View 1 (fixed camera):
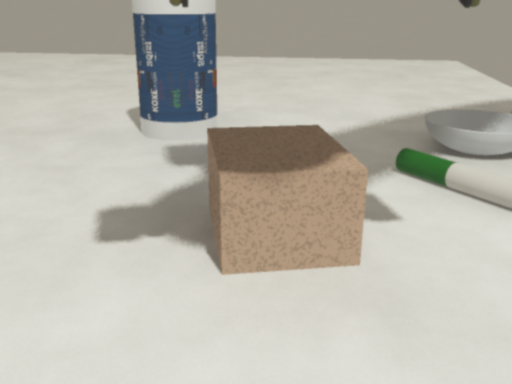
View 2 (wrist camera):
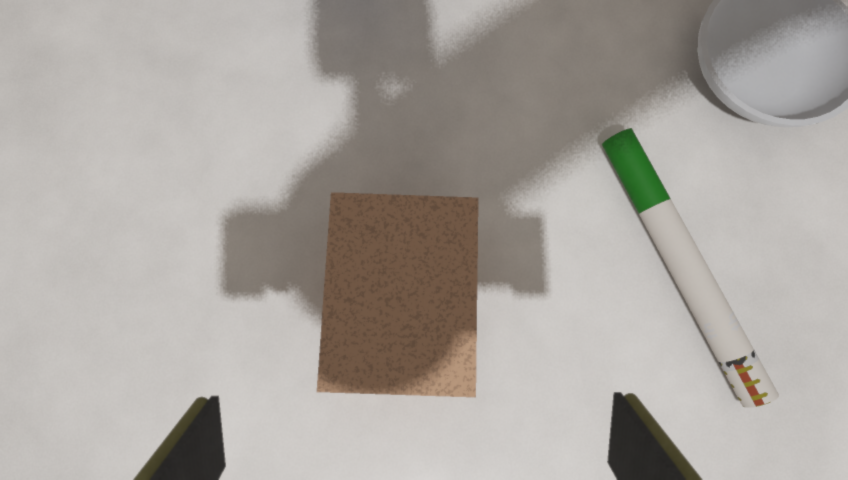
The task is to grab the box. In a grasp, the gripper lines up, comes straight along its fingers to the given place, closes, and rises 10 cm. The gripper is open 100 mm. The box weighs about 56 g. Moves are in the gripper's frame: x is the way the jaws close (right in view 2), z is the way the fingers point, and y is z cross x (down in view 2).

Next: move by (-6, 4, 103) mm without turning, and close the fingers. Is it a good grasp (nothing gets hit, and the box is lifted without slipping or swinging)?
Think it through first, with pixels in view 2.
Open fingertips: (293, 306) and (514, 305)
Their height above the table: 18 mm
Way in: clear.
The fingers overlap it by 35 mm from their tips.
Width at the pads: 62 mm
Once gripped, the pads press on it head-on.
Weight: about 56 g
Center of mass: (402, 296)
The pads can hold that.
Answer: Yes.
